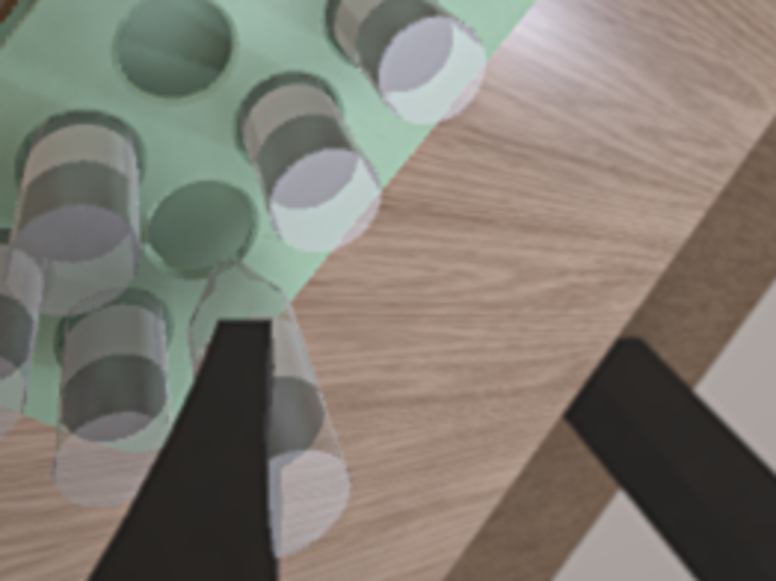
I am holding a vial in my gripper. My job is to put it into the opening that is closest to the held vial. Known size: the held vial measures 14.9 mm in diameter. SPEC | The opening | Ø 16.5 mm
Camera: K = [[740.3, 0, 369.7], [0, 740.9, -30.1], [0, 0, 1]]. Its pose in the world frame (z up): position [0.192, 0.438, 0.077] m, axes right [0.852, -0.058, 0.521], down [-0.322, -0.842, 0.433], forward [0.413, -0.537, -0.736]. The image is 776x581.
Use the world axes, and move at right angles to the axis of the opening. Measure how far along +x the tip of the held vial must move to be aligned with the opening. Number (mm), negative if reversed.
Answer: -1.9
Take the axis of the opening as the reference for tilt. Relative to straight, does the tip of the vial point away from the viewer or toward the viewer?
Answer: toward
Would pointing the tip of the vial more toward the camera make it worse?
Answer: Yes
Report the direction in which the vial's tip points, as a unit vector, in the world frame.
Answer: [0.18, -0.22, -0.96]
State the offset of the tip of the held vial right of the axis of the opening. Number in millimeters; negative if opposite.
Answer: 2.5
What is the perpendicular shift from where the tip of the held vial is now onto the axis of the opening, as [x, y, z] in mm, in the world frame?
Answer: [-1.9, 6.0, -2.0]
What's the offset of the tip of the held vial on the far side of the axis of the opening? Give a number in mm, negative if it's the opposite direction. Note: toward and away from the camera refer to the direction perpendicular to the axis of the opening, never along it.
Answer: 6.1
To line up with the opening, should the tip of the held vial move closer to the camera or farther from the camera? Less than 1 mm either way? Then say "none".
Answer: Closer
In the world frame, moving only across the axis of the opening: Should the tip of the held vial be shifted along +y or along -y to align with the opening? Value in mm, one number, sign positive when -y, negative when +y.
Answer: -6.0
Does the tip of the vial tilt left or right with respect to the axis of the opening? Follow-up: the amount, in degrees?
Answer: 1 degree left
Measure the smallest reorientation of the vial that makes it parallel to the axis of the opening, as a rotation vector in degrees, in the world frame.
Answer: [-2, -1, 0]
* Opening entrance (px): [202, 230]
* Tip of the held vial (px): [226, 264]
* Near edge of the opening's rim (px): [193, 185]
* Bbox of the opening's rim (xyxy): [148, 183, 254, 275]
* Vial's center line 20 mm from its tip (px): [249, 360]
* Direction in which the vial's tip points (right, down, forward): [-0.33, -0.29, 0.90]
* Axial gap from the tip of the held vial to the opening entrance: 1.9 mm
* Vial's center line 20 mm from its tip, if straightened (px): [245, 358]
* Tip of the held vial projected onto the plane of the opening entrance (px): [224, 257]
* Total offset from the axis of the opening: 6.6 mm
